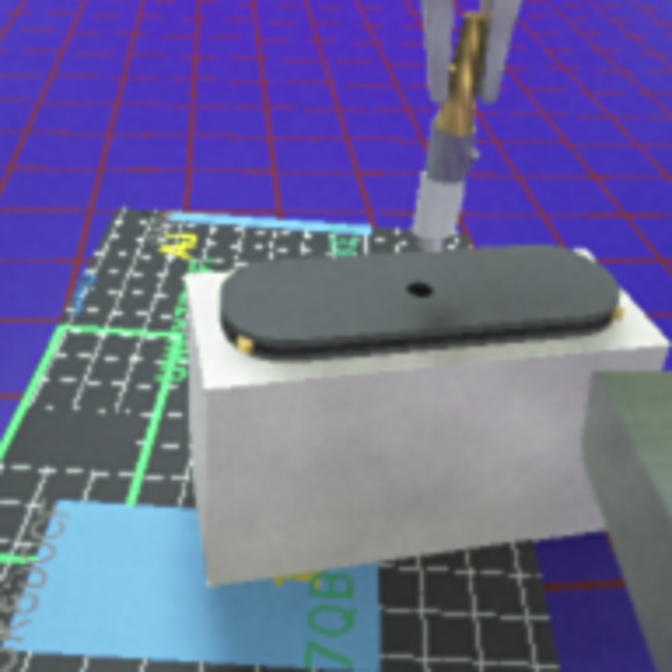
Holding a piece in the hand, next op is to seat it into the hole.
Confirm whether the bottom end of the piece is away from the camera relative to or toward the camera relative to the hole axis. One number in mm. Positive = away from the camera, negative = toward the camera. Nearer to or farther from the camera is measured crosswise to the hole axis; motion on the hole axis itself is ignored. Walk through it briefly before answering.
Tip at (430, 246), hole at (420, 289)
Gap along the axis ≈ 17.1 mm
Pushed straight in, it lands at (423, 292)
Its miss has a component of 1.9 px toward the camera
Scale that way ≈ 1.7 px/mm
Offset = 1.9 / 1.7 = 1.1 mm
Answer: -1.1
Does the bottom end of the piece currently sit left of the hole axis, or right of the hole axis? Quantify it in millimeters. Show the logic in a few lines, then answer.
Tip at (430, 246), hole at (420, 289)
Gap along the axis ≈ 17.1 mm
Pushed straight in, it lands at (423, 292)
Its miss has a component of 4.1 px right
Scale that way ≈ 3.15 px/mm
Offset = 4.1 / 3.15 = 1.3 mm
Answer: 1.3 mm right
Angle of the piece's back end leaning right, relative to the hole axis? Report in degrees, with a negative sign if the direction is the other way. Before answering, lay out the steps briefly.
Tip at (430, 246)
50 mm back along its center line: (459, 95)
If it were straight, that would be at (453, 91)
The difference has a component of 6.7 px right
At about 3.63 px/mm, that's 6.7 / 3.63 = 1.8 mm
Its back end leans asin(1.8 / 50) = 2° that way, so its tip points left
Answer: 2
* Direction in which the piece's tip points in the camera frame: [-0.11, 0.82, 0.57]
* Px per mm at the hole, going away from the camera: 1.7
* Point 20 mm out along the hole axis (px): (428, 235)
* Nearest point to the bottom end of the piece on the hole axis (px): (426, 243)
